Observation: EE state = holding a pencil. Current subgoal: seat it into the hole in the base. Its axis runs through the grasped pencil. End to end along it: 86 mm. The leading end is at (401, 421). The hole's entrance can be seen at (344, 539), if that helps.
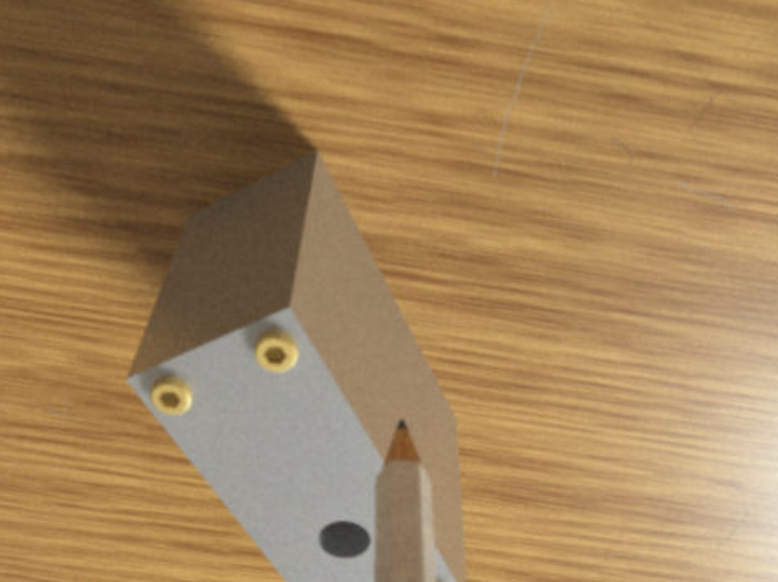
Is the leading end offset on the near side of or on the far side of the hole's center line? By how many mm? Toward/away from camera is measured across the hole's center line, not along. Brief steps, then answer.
Leading end at (401, 421), hole at (344, 539)
Gap along the axis ≈ 17.1 mm
Pushed straight in, it lands at (402, 355)
Its miss has a component of 185.1 px to the near side
Scale that way ≈ 4.44 px/mm
Offset = 185.1 / 4.44 = 41.7 mm
Final answer: near side, 41.7 mm
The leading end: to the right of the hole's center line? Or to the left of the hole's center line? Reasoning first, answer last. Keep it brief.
Leading end at (401, 421), hole at (344, 539)
Gap along the axis ≈ 17.1 mm
Pushed straight in, it lands at (402, 355)
Its miss has a component of 49.1 px right
Scale that way ≈ 5.73 px/mm
Offset = 49.1 / 5.73 = 8.6 mm
Final answer: right
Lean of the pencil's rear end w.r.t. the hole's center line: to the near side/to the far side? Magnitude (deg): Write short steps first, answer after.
If it were straight, the pencil would be seen about 37° from end-on
It's seen about 39° from end-on
Its rear end leans 39 - 37 = 2° to the far side, so its leading end points to the near side
Final answer: far side, 2°
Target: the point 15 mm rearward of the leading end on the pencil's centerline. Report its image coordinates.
(403, 491)
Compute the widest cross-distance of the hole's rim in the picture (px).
52 px
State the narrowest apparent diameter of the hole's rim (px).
37 px
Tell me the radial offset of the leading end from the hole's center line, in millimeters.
42.6 mm
